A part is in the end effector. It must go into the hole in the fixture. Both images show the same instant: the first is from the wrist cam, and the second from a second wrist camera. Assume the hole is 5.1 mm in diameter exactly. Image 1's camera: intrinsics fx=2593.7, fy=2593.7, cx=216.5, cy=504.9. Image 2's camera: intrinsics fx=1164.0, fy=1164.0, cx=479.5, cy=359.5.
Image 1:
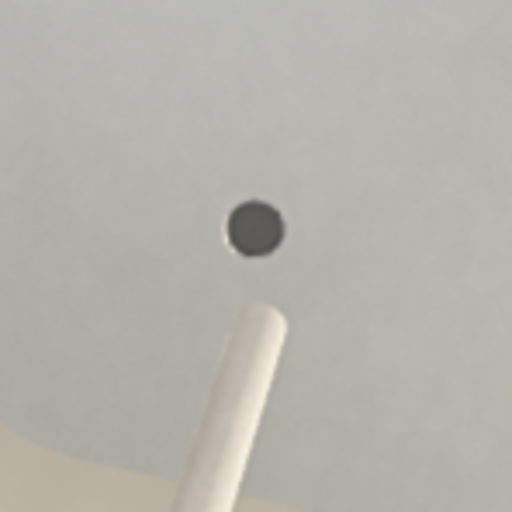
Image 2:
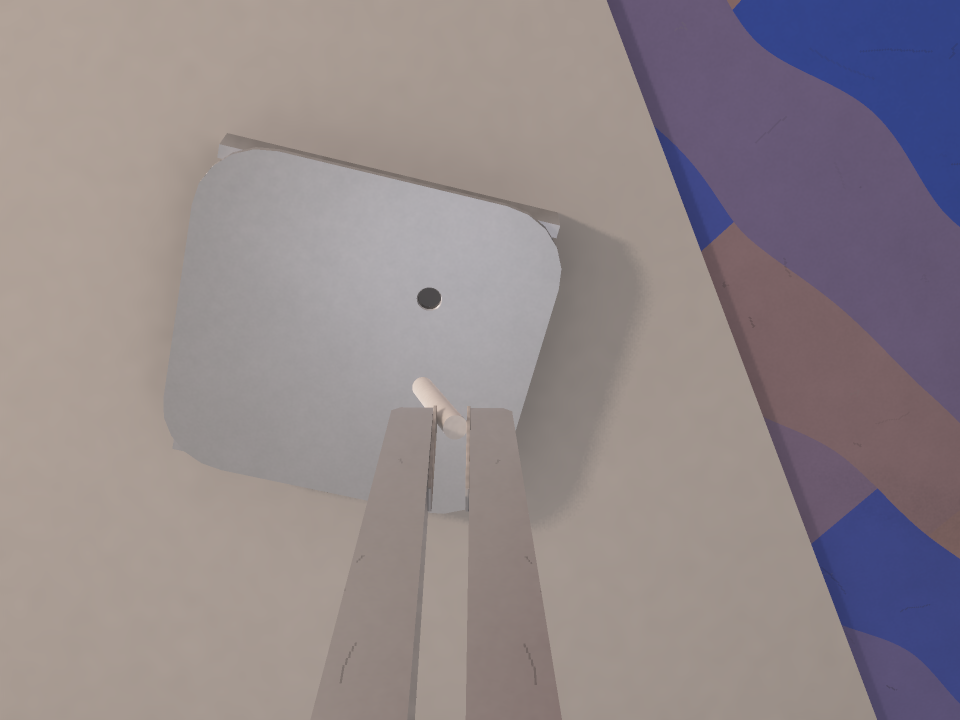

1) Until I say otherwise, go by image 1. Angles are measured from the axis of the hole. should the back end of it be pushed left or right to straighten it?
right
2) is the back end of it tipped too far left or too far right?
left
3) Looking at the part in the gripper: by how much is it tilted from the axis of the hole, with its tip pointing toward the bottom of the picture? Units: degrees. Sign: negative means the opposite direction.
-17.1
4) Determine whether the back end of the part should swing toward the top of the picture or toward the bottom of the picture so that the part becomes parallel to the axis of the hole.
up
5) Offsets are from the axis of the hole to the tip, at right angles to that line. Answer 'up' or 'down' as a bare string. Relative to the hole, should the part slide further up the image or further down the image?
down
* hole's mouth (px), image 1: (254, 230)
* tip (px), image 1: (259, 325)
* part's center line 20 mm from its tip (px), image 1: (208, 484)
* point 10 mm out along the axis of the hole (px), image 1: (255, 260)
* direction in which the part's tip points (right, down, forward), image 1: [0.19, -0.61, 0.77]
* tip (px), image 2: (422, 387)
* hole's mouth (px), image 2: (429, 299)
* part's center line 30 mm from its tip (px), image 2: (449, 419)
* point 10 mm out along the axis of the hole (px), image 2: (427, 318)
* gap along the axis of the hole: 36.8 mm
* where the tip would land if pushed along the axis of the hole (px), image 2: (430, 309)
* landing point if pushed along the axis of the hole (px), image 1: (253, 202)
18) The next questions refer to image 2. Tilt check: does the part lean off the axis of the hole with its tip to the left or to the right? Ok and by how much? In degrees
left, 9.4°
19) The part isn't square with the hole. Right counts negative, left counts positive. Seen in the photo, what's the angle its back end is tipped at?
-9.4°
